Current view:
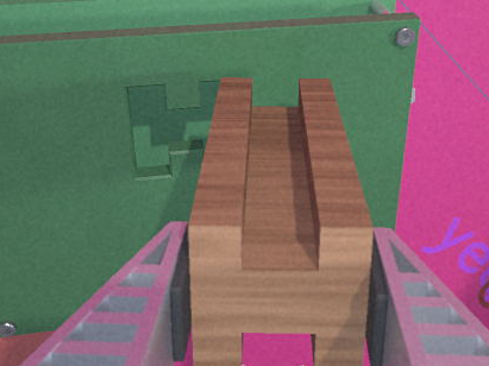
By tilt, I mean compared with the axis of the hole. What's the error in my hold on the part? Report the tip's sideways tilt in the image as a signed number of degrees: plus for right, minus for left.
8°
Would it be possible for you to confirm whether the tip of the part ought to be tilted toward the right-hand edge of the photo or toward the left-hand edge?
It ought to be tilted toward the left-hand edge.
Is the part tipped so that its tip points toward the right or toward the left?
Its tip points toward the right.
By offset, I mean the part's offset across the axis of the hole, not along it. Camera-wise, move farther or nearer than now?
Farther
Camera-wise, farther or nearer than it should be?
Nearer
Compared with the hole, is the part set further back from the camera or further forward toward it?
Further forward
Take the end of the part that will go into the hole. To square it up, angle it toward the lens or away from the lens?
Toward the lens
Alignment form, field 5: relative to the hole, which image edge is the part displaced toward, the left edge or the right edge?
Right edge
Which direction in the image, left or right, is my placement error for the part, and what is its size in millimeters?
Right, 28.6 mm
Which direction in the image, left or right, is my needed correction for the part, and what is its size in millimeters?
Left, 28.6 mm
